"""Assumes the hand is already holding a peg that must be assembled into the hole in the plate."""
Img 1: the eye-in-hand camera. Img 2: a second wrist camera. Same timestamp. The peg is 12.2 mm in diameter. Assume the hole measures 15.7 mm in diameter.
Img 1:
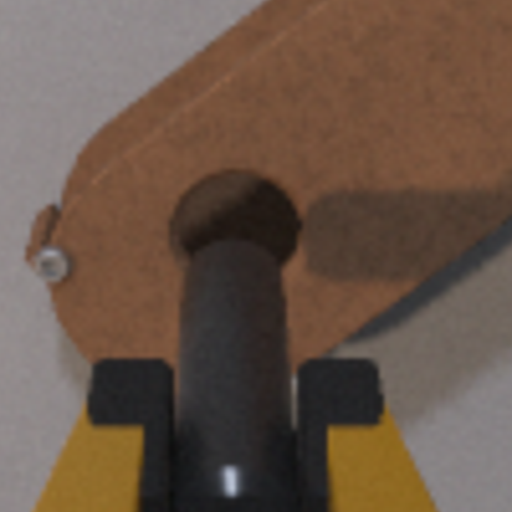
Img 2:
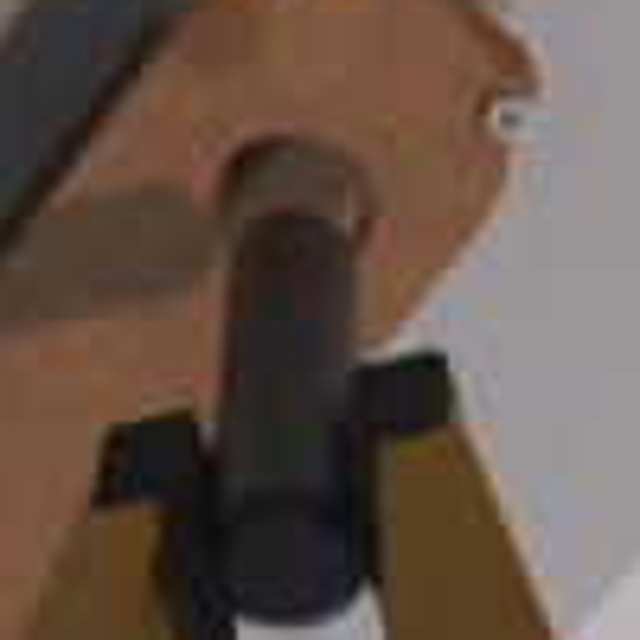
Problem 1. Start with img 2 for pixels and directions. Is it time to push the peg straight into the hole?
Yes. It's lined up and straight, so guide it straight in.

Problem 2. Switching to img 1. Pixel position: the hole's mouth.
(240, 235)

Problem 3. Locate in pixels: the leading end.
(233, 281)

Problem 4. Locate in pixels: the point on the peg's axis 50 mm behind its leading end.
(235, 486)

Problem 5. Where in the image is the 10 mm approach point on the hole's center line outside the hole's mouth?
(240, 265)

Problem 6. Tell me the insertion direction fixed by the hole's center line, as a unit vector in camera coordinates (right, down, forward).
[0.00, -0.22, 0.98]

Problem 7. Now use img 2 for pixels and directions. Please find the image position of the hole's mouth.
(284, 210)

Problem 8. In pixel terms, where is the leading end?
(292, 261)

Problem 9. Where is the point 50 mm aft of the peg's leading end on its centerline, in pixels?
(288, 511)

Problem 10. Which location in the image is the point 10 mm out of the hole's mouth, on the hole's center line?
(284, 247)

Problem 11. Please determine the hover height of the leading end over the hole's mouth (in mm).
14 mm

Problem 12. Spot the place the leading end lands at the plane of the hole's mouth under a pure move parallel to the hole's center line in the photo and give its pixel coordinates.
(293, 207)

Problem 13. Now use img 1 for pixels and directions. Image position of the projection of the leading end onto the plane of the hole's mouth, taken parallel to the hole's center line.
(233, 236)
